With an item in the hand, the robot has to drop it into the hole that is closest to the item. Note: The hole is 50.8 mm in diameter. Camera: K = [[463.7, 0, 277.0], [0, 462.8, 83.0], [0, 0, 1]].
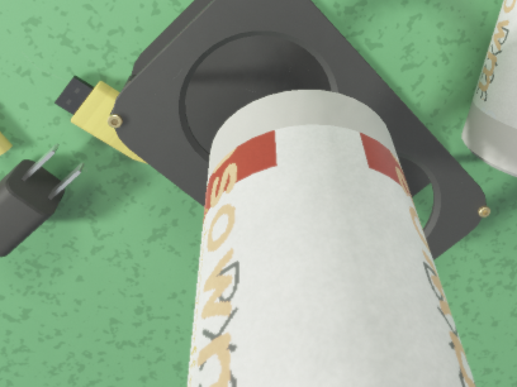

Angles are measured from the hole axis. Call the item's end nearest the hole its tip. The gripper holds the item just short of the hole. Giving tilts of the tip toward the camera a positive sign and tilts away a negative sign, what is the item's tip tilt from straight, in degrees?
+15.0°
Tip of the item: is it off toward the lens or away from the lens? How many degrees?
Toward the lens, 15.0°
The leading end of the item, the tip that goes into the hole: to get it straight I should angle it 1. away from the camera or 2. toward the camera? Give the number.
1
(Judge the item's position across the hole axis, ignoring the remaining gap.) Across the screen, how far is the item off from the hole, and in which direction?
8.2 mm to the right
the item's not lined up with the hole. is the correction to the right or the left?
to the left
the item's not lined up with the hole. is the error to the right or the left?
to the right
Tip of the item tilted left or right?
Right
